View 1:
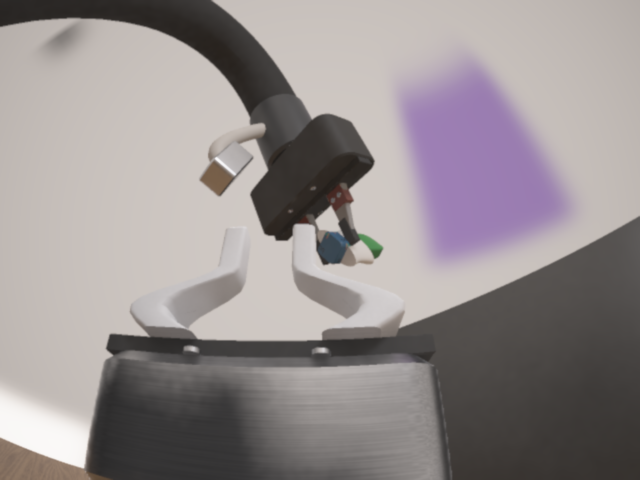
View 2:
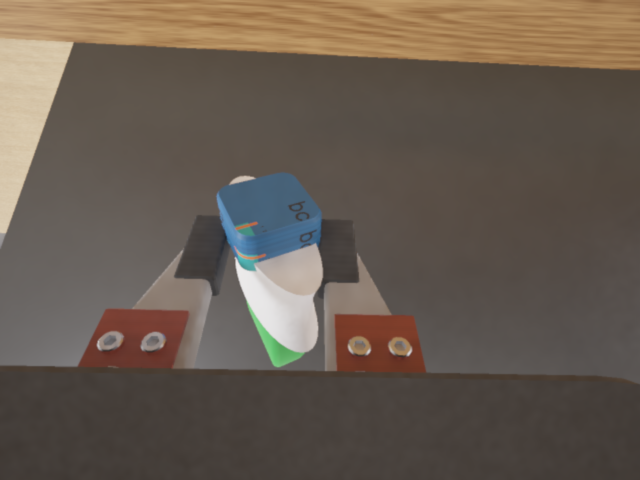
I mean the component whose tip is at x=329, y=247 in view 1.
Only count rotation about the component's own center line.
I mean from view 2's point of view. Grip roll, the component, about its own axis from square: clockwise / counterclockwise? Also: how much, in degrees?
counterclockwise, 27°

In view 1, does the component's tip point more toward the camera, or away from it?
toward

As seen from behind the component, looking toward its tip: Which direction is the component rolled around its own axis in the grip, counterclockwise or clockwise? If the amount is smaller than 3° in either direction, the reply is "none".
clockwise

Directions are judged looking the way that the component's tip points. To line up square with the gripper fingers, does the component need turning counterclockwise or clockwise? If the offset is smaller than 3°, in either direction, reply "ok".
counterclockwise
